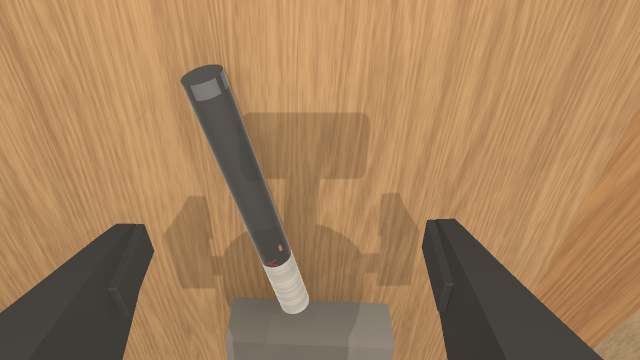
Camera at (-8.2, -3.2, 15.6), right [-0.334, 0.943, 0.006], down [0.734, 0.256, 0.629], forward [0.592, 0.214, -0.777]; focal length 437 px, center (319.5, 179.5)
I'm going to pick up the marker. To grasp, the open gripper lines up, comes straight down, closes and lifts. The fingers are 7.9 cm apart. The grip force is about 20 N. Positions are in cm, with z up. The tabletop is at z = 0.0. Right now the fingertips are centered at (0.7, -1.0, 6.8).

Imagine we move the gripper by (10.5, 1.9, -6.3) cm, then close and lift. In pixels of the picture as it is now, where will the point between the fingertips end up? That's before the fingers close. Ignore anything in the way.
(270, 285)

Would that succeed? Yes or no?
Yes

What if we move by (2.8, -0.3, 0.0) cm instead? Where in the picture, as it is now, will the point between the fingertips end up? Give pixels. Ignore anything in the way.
(252, 288)

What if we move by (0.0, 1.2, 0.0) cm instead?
(326, 244)
